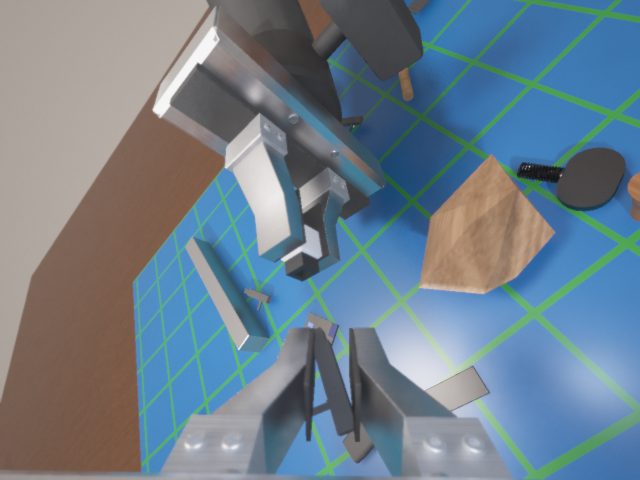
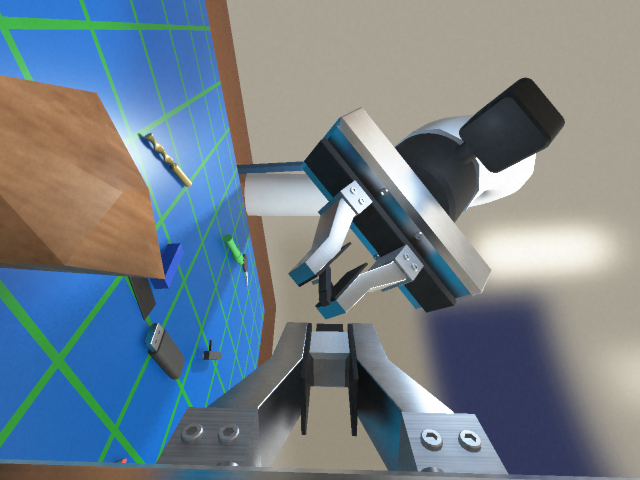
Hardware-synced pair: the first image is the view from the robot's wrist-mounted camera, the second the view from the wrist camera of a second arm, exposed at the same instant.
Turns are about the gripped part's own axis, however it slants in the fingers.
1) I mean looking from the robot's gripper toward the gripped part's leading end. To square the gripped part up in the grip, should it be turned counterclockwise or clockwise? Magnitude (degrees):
clockwise, 16°
